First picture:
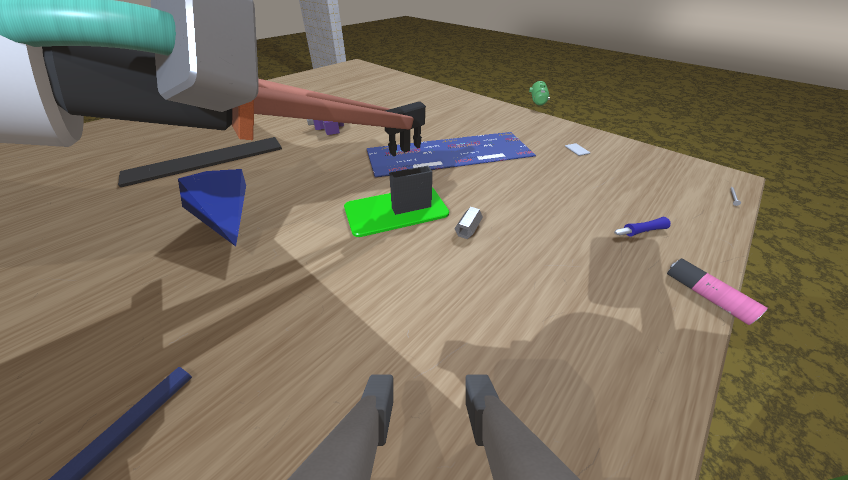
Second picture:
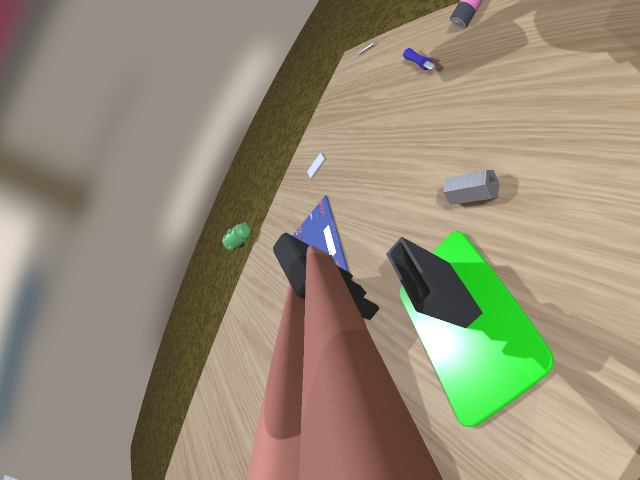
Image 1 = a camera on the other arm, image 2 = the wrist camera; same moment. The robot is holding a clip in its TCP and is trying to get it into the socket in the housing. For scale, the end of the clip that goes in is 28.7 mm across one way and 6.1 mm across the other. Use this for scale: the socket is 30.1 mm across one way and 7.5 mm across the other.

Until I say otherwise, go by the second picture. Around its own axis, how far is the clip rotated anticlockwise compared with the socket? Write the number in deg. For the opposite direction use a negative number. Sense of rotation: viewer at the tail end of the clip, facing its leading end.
13
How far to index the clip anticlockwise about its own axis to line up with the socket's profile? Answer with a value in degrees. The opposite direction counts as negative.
-13
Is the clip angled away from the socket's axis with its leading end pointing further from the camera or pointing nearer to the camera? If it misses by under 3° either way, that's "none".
further
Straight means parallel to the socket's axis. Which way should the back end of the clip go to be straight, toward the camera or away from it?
Away from the camera, by 4°.
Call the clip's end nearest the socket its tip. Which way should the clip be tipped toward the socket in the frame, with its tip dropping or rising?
rising
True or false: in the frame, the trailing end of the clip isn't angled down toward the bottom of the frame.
True
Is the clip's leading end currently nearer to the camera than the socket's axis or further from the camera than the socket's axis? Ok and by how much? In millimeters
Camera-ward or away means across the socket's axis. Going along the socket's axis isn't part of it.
11.6 mm further
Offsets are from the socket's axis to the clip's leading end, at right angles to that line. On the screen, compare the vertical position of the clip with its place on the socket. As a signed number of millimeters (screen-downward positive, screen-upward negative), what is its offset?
+15.7 mm
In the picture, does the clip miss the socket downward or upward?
It misses downward in the picture.
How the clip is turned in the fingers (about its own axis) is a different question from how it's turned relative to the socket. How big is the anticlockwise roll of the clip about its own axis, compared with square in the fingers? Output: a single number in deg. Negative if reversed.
0
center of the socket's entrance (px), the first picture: (410, 172)
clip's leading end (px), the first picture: (405, 150)
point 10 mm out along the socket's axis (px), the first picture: (410, 160)
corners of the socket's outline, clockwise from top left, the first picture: (391, 173), (427, 166), (430, 171), (394, 177)
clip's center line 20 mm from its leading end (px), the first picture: (405, 127)
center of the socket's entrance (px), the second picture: (408, 271)
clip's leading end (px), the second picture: (359, 295)
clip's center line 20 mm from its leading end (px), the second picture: (323, 277)
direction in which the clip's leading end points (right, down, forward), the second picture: [0.73, 0.42, 0.53]
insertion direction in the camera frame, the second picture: [0.80, 0.35, 0.48]
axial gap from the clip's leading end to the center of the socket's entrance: 9.0 mm
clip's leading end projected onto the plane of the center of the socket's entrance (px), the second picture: (375, 300)
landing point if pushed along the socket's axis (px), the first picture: (405, 160)
